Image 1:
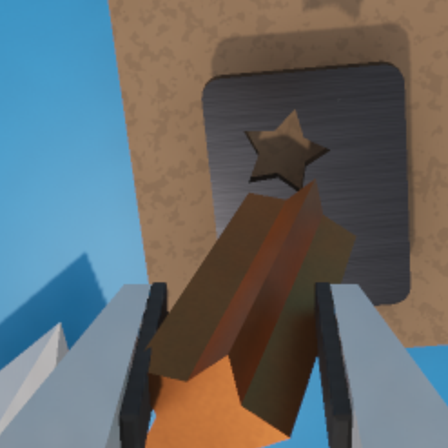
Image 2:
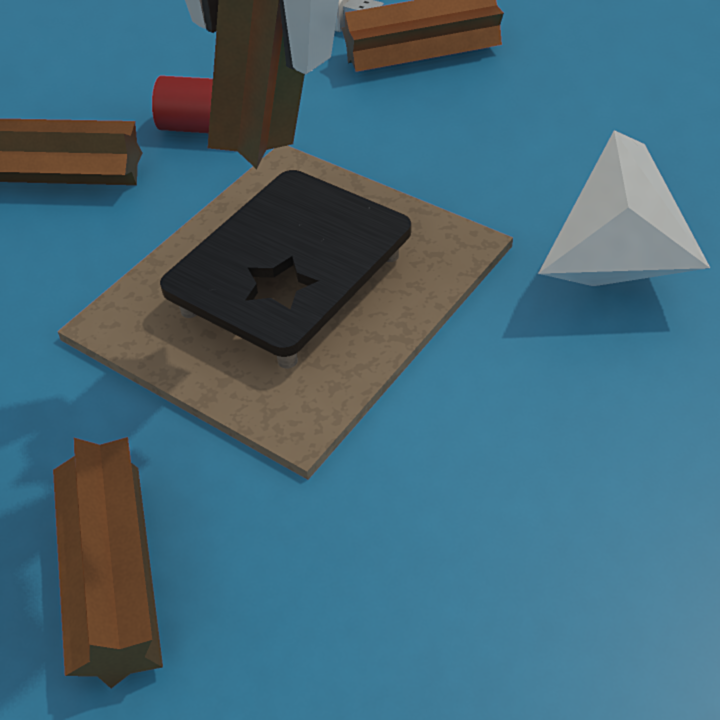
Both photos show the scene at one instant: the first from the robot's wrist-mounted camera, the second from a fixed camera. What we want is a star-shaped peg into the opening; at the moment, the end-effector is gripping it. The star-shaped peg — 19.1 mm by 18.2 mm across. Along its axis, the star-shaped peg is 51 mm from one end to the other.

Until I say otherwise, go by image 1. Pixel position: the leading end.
x=296, y=229
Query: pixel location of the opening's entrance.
x=283, y=154
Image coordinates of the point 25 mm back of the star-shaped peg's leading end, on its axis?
x=259, y=305
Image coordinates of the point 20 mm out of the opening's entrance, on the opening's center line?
x=286, y=186
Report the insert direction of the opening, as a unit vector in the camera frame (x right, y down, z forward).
[0.00, -0.33, 0.94]
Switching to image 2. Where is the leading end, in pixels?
x=248, y=136
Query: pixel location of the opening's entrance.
x=278, y=282
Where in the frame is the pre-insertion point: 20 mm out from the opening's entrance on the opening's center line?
x=270, y=222
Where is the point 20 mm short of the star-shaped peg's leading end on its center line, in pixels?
x=256, y=65
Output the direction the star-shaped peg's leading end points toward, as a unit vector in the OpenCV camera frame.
[-0.17, 0.55, 0.82]
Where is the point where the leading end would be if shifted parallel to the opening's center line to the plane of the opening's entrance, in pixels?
x=270, y=286
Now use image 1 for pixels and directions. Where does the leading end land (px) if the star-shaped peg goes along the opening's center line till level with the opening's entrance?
x=287, y=143
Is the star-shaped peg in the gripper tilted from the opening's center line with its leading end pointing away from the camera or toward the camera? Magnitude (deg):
0°
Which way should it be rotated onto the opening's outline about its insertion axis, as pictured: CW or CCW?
CCW
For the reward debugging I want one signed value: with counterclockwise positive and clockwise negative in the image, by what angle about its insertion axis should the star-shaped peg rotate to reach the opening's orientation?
5°
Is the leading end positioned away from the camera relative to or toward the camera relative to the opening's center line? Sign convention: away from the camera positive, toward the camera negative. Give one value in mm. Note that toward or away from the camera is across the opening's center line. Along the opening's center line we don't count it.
-2.4
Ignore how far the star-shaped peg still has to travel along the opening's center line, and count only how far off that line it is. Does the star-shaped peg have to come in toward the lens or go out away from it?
out
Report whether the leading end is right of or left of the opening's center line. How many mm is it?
0.9 mm right
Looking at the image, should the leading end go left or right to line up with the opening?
left
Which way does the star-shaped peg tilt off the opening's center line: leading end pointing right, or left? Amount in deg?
14° right
